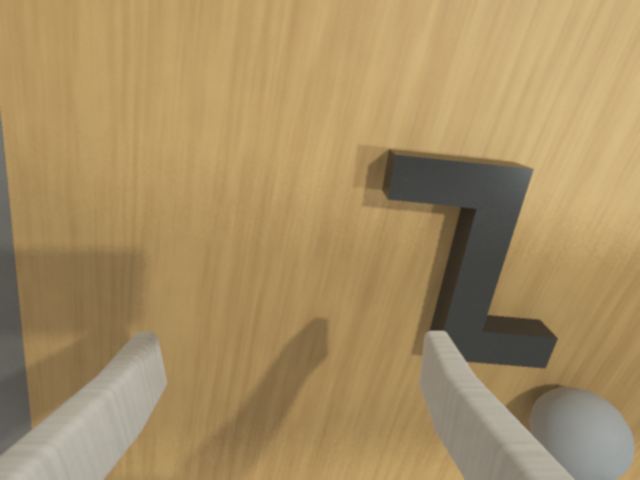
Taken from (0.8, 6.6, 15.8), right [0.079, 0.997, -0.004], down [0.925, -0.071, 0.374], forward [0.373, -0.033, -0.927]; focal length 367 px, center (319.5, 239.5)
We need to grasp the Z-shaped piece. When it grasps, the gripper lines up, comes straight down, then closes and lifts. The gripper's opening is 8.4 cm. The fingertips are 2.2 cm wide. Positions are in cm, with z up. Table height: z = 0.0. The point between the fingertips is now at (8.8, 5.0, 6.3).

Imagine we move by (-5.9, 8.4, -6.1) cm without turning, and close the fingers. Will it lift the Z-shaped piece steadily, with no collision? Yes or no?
No

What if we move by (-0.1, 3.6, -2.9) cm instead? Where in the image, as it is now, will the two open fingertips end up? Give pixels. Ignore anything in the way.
(281, 303) and (495, 302)

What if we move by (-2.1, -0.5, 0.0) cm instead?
(130, 305) and (407, 304)
